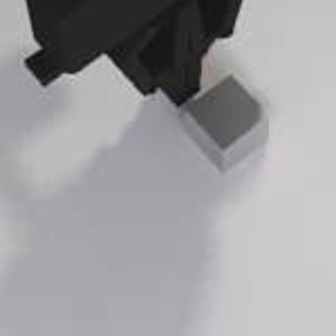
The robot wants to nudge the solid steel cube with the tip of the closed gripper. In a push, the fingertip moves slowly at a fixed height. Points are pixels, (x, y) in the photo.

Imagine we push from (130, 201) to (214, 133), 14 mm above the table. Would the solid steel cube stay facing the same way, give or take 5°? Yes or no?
Yes
